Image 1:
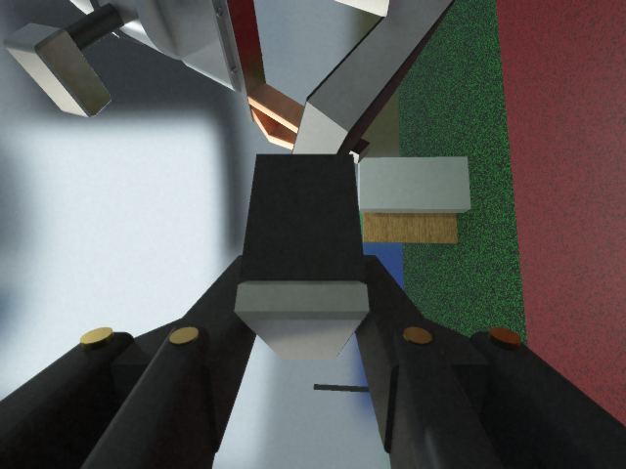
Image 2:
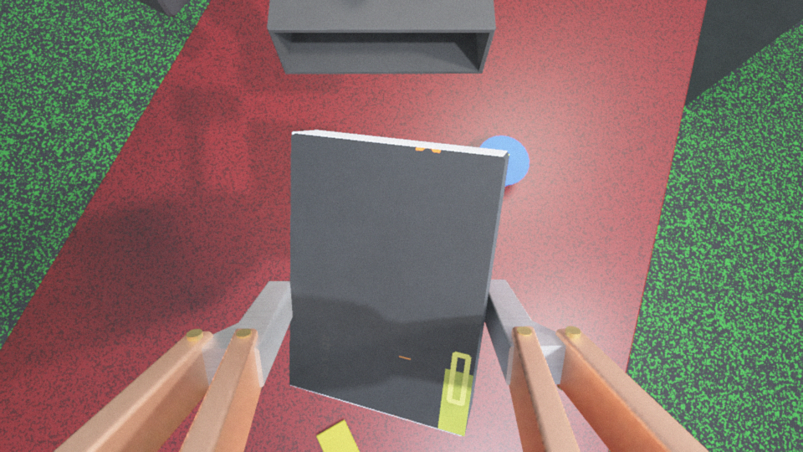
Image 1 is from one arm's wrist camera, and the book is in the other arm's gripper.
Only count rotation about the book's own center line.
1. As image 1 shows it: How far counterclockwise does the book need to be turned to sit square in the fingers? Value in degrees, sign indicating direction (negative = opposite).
18.3
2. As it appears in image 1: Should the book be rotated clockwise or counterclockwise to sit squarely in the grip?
Counterclockwise
